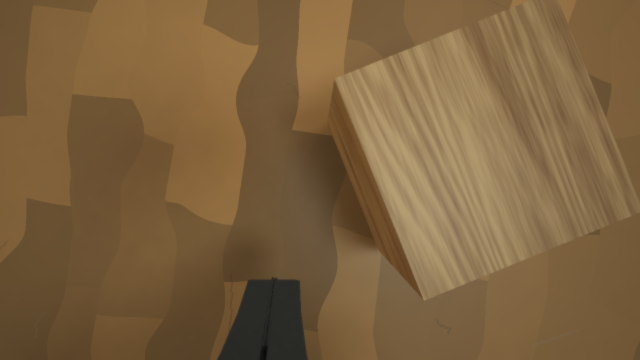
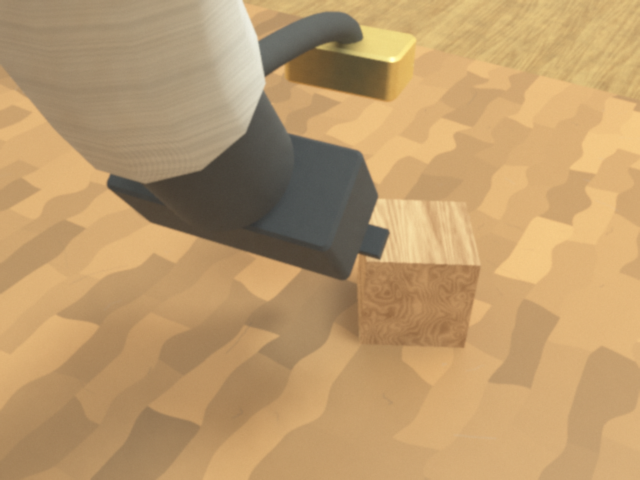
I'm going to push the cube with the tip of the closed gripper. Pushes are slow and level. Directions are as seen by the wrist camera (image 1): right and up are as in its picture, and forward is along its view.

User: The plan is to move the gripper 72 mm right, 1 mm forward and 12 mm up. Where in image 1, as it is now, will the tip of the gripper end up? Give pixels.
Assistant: [522, 245]

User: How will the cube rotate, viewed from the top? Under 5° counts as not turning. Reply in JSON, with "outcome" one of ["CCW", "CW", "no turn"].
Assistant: {"outcome": "CCW"}

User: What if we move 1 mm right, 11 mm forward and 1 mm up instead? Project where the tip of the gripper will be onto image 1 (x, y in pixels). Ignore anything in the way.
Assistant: [284, 272]
